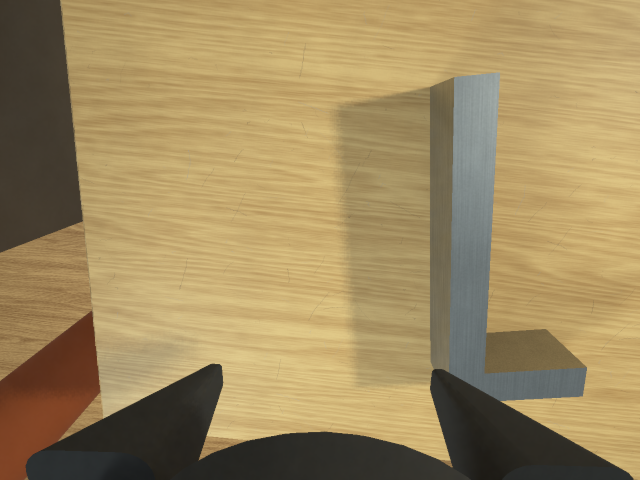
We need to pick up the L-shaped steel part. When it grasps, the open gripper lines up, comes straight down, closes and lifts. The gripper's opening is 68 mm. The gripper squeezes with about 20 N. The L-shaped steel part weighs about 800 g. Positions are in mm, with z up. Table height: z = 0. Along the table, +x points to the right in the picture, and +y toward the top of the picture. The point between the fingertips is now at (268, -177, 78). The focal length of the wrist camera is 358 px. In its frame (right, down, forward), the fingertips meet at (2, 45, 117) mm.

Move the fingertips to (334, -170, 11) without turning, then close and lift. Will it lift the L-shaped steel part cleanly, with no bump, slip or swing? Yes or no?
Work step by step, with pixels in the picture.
Open fingertips: (390, 276) and (530, 278)
Their height above the table: 11 mm
Way in: clear.
The fingers overlap it by 22 mm from their tips.
Width at the pads: 17 mm
Once gripped, the pads press on it about 5° from head-on.
Weight: about 800 g
Center of mass: (472, 279), 7 mm horizontally from the middle of where it's gripped
The pads can hold that.
Answer: Yes

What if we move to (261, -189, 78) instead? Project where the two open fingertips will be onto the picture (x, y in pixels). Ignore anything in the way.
(203, 403) and (405, 408)

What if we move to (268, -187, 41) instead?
(248, 339) and (406, 343)

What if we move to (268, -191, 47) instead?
(245, 354) and (406, 358)

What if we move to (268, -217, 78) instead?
(231, 466) and (420, 472)
